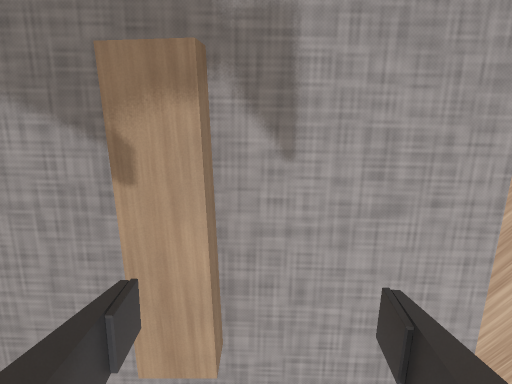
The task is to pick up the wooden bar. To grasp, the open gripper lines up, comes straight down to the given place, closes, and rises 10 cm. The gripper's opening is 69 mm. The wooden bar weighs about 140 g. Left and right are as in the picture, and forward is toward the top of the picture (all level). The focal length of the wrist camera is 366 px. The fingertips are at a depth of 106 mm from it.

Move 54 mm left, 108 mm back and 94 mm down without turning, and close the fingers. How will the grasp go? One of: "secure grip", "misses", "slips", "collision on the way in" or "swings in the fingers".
misses

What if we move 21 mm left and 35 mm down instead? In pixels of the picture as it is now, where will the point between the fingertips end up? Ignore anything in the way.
(205, 255)
